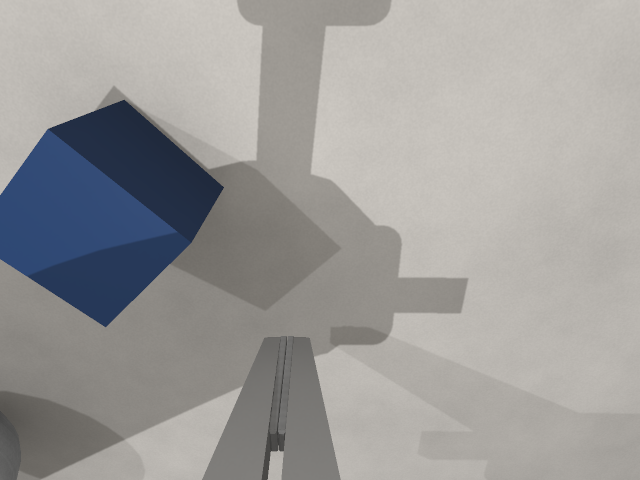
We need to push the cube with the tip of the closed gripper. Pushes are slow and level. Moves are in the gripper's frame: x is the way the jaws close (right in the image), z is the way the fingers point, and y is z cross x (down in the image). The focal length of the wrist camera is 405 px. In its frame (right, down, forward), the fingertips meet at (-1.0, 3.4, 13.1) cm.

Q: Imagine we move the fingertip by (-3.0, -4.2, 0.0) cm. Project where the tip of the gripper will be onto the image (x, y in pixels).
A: (173, 226)

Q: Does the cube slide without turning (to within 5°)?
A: No
